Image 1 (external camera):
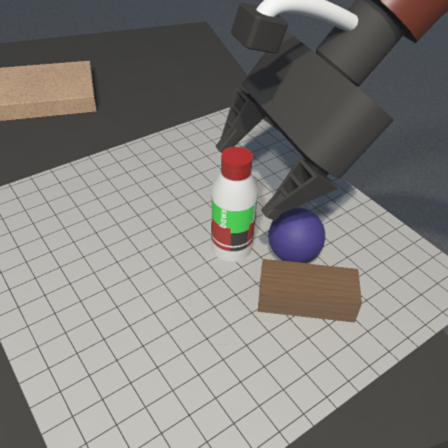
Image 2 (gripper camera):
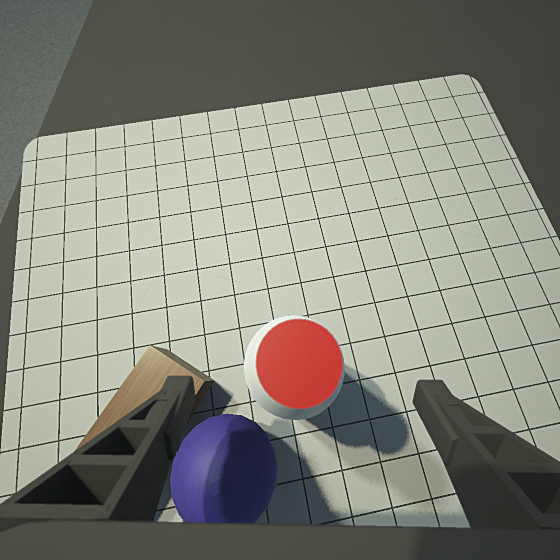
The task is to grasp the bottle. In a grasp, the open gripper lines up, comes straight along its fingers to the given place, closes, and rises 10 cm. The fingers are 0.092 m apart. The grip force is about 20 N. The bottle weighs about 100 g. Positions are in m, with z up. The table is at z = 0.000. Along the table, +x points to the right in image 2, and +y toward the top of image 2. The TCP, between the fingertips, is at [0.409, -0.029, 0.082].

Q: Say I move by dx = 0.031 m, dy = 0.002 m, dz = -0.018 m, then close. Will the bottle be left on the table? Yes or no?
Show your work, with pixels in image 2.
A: Open fingertips: [270, 382] and [462, 385]
Their height above the table: 0.063 m
Way in: a finger hits the bottle at [265, 407].
Answer: Yes

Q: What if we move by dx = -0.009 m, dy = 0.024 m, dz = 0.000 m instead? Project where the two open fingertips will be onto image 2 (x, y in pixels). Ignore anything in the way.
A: [179, 330] and [386, 333]

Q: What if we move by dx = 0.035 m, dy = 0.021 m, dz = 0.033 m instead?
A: [277, 324] and [552, 328]

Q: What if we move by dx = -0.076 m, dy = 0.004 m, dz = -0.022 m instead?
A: [53, 378] and [239, 381]

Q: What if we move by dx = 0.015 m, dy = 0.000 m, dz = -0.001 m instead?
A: [230, 387] and [448, 391]
